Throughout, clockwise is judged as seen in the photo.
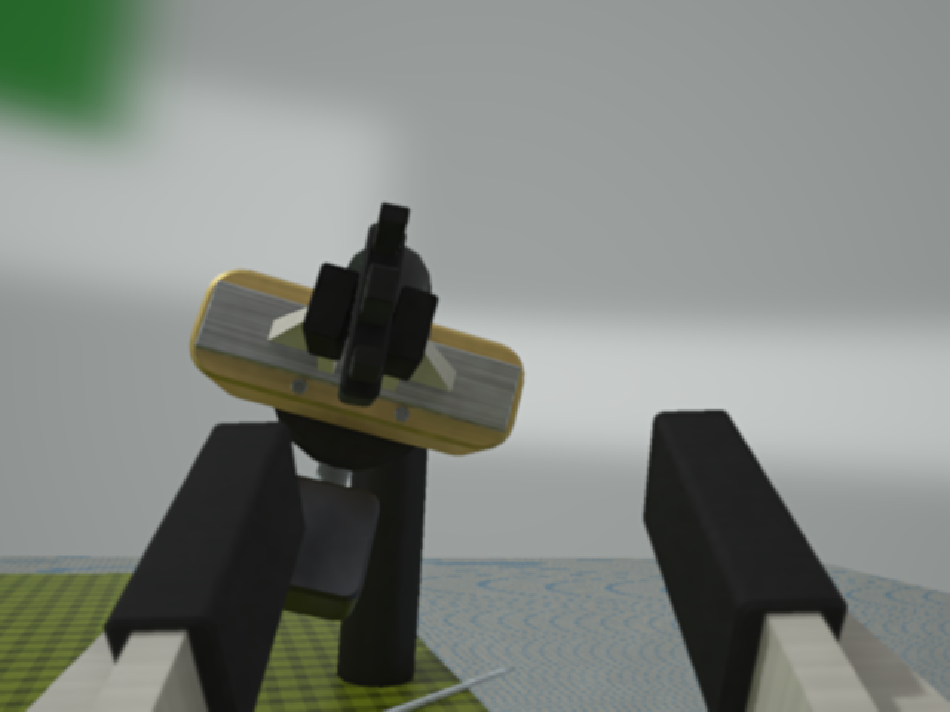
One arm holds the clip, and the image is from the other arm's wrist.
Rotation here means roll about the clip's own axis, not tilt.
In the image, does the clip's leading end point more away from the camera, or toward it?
toward
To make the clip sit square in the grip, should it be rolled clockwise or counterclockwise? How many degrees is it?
clockwise, 6°
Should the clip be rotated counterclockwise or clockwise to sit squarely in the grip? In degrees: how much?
clockwise, 6°
